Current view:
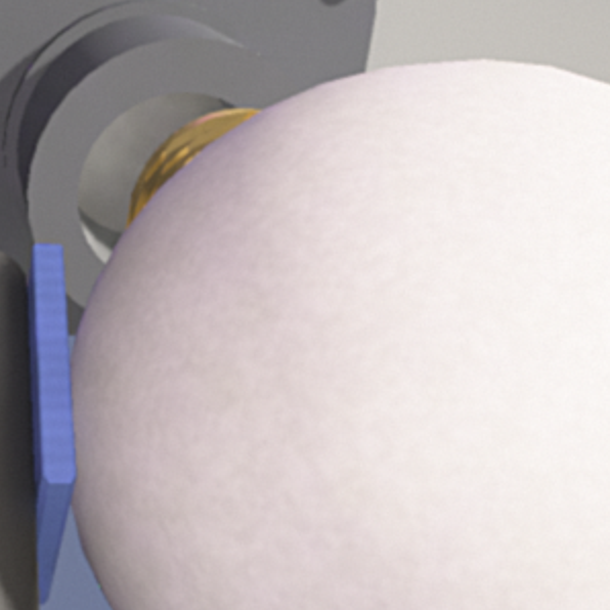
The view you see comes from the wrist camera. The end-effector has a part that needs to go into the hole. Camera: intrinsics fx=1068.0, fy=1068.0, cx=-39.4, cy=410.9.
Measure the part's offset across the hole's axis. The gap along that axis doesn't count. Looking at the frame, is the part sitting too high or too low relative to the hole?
Too high
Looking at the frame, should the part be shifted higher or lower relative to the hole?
Lower
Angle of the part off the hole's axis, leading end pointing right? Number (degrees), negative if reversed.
0
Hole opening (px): (176, 194)
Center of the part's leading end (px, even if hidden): (229, 211)
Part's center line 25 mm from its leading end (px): (289, 281)
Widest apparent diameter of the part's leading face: 202 px
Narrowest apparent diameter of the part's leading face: 178 px
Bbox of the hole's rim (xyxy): [78, 93, 275, 286]
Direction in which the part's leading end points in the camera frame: [-0.02, -0.45, 0.89]
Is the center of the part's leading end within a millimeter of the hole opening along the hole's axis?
No
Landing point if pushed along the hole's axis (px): (197, 173)
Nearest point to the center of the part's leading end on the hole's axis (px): (205, 233)
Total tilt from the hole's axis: 1°
